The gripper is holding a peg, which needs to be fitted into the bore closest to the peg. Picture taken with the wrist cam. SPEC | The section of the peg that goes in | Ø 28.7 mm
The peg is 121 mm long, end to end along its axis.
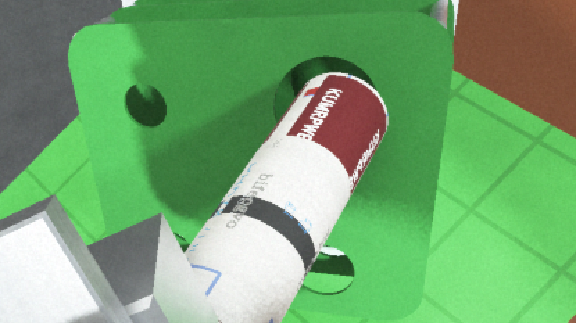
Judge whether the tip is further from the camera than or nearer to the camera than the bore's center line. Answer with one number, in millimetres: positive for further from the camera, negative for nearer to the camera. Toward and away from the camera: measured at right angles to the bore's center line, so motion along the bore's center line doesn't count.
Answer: -6.4
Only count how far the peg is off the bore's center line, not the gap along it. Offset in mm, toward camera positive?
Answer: 6.4 mm
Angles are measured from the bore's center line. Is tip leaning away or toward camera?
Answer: toward
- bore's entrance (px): [324, 109]
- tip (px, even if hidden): [343, 110]
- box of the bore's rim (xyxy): [273, 56, 379, 156]
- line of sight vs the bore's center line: 22 degrees
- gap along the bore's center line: 11.1 mm
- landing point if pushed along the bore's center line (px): [348, 98]
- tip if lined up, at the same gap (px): [318, 121]
